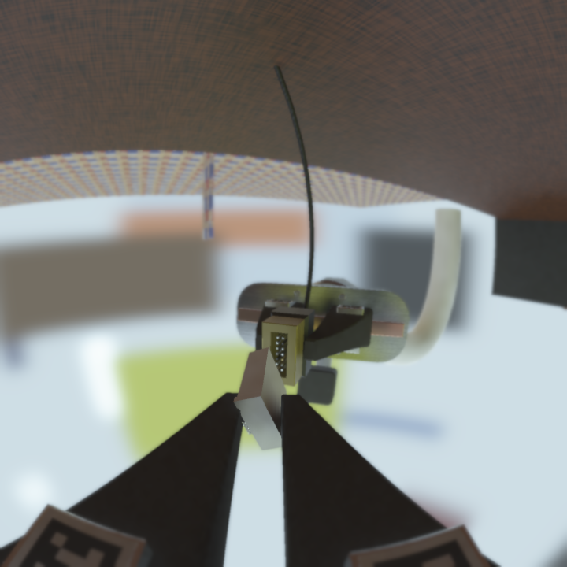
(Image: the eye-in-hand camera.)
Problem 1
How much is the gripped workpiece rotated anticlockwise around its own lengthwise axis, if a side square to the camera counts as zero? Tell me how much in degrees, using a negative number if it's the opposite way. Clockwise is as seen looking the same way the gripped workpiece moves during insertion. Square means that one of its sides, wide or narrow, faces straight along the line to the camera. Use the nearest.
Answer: +26

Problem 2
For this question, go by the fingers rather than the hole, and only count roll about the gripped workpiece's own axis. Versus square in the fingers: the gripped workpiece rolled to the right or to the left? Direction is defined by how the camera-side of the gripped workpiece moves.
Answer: left

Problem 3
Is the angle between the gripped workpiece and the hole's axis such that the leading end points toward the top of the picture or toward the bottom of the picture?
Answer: up

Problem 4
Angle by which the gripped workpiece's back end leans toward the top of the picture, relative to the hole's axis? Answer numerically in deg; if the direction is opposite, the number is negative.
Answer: -10

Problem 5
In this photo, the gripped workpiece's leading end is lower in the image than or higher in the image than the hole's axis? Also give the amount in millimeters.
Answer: lower, 0.1 mm

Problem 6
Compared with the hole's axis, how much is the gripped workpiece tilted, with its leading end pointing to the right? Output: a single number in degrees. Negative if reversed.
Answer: -16

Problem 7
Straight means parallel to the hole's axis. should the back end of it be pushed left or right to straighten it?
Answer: left

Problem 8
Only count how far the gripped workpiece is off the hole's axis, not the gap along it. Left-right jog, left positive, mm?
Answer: 2.0 mm

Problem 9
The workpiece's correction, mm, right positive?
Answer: -2.0 mm

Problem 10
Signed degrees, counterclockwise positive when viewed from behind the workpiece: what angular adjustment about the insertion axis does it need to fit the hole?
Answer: -18
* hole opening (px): (278, 355)
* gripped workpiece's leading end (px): (268, 371)
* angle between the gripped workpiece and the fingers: 9 degrees
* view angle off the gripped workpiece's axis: 35 degrees

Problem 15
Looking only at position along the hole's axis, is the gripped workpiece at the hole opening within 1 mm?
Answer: no
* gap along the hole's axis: 17.5 mm
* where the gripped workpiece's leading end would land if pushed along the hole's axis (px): (282, 356)
